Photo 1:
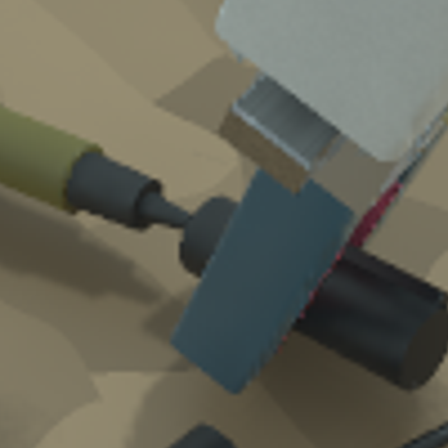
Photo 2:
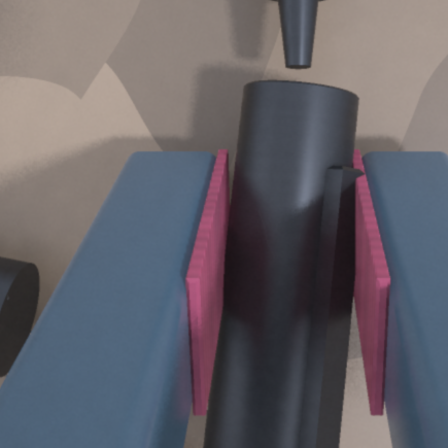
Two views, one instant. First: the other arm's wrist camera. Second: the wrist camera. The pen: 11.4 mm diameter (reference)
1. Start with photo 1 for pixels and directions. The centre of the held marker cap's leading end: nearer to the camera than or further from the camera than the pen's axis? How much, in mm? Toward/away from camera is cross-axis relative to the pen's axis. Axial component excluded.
further, 1.4 mm
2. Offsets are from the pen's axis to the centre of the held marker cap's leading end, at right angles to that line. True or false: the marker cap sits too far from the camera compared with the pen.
True
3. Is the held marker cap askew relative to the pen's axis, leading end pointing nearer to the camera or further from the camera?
further
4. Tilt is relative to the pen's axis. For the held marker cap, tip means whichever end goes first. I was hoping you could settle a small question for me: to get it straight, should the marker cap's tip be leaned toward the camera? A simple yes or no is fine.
Yes
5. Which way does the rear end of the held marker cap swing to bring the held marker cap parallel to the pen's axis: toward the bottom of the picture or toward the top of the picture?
up
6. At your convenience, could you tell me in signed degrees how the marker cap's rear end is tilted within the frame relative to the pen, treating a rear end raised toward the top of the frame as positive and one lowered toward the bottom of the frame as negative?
-4°
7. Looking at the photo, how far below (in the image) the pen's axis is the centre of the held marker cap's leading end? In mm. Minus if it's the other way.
0.6
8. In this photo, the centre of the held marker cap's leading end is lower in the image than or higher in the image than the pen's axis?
lower
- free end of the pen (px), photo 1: [191, 224]
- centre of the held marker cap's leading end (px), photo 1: [206, 234]
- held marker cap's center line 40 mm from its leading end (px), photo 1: [381, 326]
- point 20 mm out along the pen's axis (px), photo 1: [281, 261]
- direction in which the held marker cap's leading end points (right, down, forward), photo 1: [-0.74, -0.43, 0.52]
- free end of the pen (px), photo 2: [298, 67]
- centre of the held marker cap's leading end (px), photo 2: [301, 91]
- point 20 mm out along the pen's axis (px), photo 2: [298, 218]
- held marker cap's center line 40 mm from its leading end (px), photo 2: [269, 396]
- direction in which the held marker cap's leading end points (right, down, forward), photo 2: [0.10, -0.99, 0.10]
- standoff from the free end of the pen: 3.0 mm
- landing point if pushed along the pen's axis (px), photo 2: [301, 69]
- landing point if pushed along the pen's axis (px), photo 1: [193, 228]
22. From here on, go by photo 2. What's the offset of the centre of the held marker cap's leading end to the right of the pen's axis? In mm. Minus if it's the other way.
0.4
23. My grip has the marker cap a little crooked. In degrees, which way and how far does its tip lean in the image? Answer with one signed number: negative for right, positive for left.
-6°
